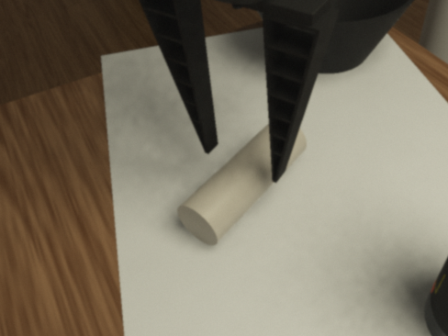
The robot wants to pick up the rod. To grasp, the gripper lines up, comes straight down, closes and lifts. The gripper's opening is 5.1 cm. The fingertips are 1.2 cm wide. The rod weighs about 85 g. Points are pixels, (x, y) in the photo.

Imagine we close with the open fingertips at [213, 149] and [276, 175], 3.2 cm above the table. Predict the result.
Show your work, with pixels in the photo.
Way in: clear.
The fingers overlap it by 0.3 cm from their tips.
They meet a corner or a slope.
That's too steep for friction to hold.
Answer: It slips out of the fingers as they lift.
